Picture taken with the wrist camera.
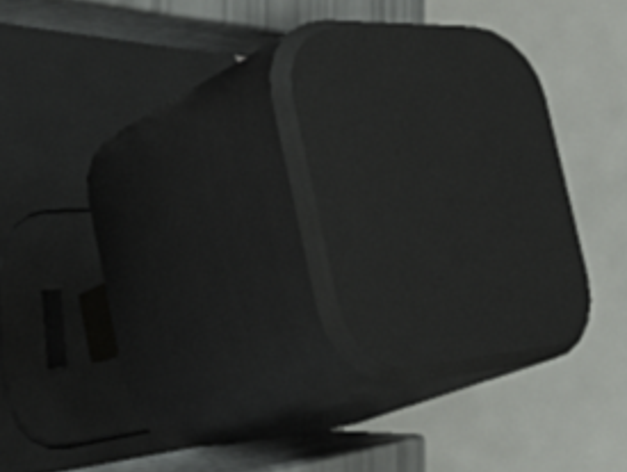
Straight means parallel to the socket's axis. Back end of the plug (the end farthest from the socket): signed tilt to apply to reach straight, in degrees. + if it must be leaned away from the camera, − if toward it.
19°
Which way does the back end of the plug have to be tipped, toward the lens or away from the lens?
Away from the lens
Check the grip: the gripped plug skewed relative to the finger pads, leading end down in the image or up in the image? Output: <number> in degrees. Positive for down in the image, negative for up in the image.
+15
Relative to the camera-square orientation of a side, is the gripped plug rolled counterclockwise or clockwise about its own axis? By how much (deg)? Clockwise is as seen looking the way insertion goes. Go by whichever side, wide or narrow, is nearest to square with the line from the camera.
Clockwise, 16 degrees
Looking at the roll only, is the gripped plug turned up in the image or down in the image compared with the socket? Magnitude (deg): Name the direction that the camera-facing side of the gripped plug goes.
Up, 1 degree
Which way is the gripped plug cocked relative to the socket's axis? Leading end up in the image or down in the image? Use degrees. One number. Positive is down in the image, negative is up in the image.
+11
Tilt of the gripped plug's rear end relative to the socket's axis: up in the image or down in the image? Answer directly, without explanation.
Up
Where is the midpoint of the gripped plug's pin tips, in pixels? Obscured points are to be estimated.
[153, 322]
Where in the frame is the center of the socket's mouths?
[107, 323]
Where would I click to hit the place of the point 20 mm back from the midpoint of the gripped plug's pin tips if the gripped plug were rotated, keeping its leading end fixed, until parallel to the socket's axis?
[336, 309]
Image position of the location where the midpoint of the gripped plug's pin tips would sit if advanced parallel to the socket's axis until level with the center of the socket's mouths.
[106, 325]
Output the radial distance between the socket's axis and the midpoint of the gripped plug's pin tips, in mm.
0.2 mm
